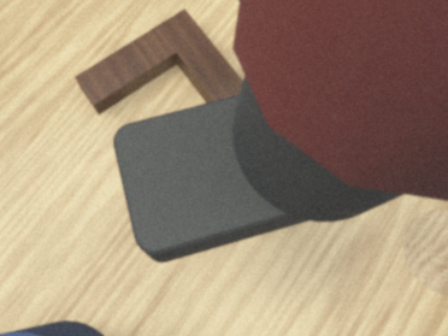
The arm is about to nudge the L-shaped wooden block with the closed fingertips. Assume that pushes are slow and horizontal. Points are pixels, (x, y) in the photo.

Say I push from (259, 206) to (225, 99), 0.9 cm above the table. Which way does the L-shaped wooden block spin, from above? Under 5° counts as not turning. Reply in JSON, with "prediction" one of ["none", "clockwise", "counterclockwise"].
{"prediction": "counterclockwise"}

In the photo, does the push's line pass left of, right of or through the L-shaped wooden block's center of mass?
Right of it

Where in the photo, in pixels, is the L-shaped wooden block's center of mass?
(179, 74)

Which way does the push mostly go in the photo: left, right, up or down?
up
